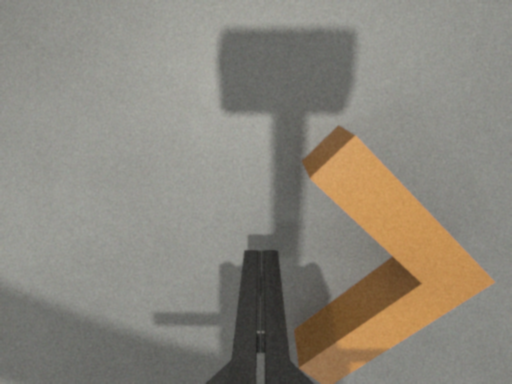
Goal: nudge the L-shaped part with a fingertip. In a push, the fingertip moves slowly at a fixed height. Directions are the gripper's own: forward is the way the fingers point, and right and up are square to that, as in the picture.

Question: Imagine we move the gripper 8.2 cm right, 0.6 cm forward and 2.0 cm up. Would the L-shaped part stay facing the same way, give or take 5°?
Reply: No.

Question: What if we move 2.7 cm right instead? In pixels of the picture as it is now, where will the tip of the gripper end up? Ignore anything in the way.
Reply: (317, 263)

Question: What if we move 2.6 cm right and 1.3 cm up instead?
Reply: (319, 244)

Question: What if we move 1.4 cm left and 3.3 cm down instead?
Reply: (235, 299)

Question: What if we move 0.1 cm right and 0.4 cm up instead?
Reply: (263, 258)

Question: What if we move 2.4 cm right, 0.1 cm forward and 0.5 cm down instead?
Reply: (311, 267)
